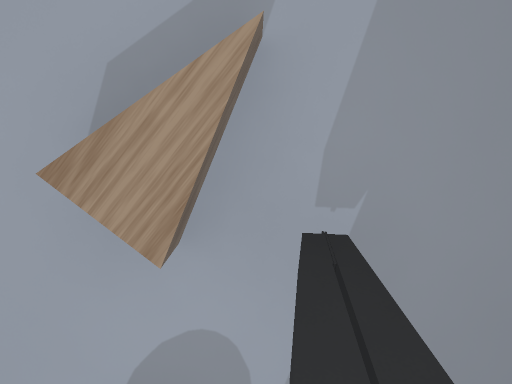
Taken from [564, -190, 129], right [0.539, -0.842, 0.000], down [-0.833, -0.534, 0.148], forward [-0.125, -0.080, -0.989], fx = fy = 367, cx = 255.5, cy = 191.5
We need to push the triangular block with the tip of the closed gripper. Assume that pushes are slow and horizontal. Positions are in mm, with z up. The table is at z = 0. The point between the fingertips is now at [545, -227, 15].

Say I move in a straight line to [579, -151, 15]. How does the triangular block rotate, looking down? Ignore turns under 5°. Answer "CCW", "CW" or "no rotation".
CCW

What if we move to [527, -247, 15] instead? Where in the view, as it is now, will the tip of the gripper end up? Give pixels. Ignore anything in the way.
[341, 325]

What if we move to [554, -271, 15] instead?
[448, 298]
